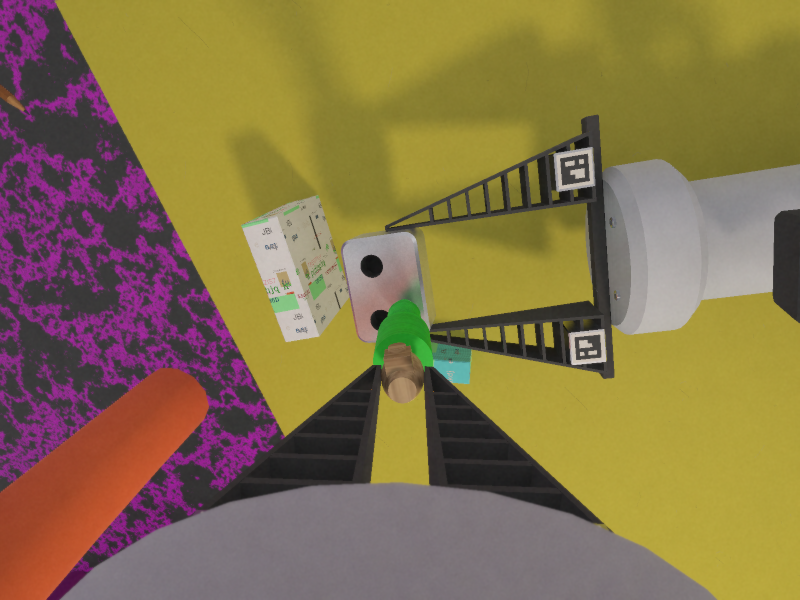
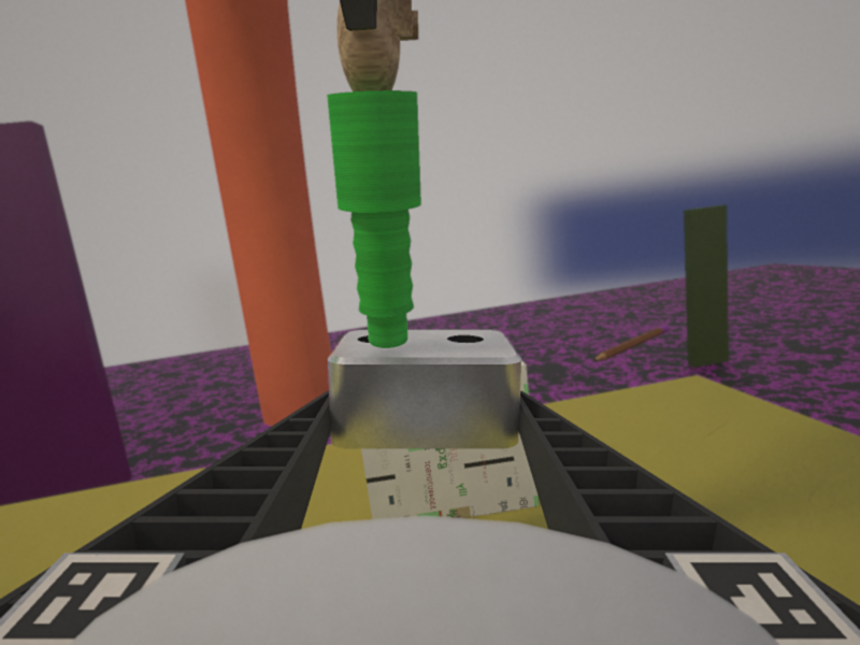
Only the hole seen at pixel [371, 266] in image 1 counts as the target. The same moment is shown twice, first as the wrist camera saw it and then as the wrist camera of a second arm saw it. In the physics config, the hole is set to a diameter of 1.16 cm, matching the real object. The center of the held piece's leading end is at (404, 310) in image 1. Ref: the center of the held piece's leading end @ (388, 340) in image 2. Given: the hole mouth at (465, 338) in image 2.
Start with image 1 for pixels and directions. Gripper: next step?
Tilt the held piece's back end 10° to the left, pivoting on its leading end. Move the held piece 17.0 mm to the left and 20.6 mm toward the top of the picture. Then push it straight in.
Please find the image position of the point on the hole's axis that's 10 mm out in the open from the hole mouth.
(366, 270)
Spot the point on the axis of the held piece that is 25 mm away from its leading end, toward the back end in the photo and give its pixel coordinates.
(403, 326)
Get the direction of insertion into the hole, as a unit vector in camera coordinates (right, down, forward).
[0.21, -0.26, 0.94]
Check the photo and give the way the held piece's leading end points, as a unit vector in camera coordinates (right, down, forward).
[0.03, -0.27, 0.96]
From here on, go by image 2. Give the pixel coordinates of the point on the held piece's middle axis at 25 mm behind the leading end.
(382, 255)
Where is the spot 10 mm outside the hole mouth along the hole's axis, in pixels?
(465, 307)
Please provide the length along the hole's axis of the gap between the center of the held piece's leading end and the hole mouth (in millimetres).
2.6 mm
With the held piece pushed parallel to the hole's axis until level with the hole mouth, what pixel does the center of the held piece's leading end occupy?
(388, 349)
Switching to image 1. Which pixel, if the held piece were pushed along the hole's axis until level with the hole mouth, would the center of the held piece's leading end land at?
(405, 308)
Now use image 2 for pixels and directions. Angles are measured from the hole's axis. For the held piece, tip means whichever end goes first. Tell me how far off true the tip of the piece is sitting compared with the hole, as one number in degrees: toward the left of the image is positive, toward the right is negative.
-2°
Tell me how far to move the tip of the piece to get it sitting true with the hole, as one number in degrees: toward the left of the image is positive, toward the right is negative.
2°
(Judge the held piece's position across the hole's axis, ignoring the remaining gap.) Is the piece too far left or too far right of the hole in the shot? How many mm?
Left, 23.1 mm
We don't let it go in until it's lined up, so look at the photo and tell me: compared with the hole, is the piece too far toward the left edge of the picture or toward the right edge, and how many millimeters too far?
Toward the left edge, 23.1 mm
